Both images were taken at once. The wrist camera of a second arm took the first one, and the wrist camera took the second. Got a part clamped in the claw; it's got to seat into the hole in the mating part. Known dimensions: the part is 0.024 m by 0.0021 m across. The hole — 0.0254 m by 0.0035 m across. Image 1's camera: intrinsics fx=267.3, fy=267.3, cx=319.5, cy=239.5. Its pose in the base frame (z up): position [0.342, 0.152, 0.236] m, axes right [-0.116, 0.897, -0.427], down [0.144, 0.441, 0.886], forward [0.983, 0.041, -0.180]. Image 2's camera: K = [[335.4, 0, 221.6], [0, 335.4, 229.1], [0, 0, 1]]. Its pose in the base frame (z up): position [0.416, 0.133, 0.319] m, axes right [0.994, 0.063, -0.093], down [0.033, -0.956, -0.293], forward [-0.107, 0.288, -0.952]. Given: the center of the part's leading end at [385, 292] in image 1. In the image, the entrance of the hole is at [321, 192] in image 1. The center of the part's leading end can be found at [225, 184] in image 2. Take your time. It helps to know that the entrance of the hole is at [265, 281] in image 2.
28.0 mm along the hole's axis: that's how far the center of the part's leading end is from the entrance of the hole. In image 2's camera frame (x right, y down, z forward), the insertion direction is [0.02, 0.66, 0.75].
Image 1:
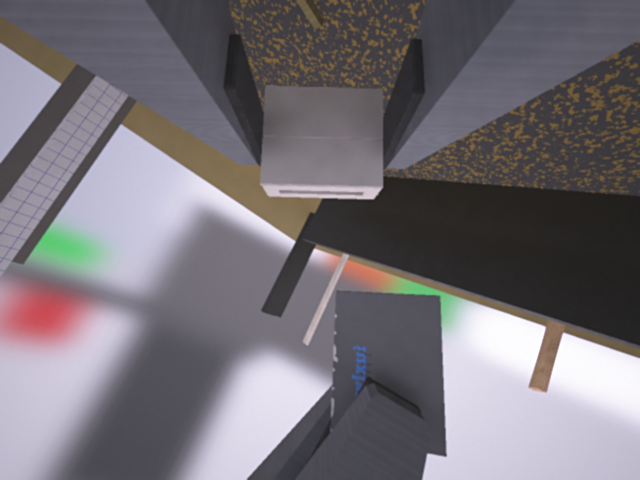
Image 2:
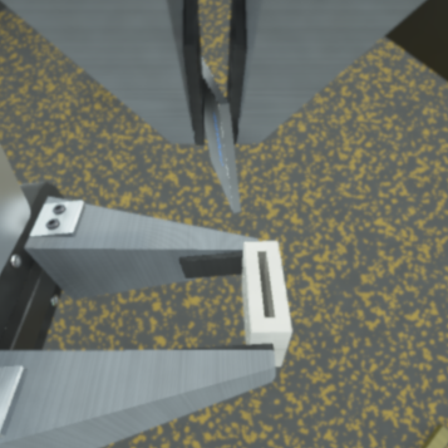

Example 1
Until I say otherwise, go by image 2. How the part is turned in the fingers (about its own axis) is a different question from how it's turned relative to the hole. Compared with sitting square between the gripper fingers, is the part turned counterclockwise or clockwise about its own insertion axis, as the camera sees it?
Counterclockwise
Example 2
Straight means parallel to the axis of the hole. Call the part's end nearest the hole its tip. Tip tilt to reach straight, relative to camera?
2° toward the camera.
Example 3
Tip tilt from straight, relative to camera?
2° away from the camera.
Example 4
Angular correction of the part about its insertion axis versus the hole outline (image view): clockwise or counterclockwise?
clockwise
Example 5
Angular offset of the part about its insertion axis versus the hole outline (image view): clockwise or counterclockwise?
counterclockwise
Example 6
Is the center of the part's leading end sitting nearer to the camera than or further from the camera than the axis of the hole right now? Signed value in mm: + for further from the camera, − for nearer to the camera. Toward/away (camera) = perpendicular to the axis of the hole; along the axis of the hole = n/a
+14.8
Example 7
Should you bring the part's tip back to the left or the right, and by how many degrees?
The left, 5°
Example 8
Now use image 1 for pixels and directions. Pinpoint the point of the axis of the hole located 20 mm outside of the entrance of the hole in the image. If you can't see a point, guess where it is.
[319, 259]
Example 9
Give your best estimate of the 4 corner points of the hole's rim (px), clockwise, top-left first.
[278, 189], [364, 192], [363, 195], [279, 193]
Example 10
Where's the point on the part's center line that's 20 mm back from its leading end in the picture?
[385, 383]
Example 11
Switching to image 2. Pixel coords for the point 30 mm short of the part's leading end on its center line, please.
[210, 86]
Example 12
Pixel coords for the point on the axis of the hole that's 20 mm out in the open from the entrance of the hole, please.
[270, 243]
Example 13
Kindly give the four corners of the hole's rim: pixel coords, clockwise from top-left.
[256, 250], [266, 250], [275, 317], [264, 318]
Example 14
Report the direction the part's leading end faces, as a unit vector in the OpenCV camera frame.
[0.12, 0.63, 0.77]
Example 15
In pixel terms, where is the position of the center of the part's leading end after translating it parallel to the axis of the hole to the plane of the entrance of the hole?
[226, 244]
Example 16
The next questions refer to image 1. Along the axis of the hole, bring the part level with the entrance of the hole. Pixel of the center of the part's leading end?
[385, 180]
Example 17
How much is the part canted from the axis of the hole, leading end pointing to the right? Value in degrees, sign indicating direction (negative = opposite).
+1
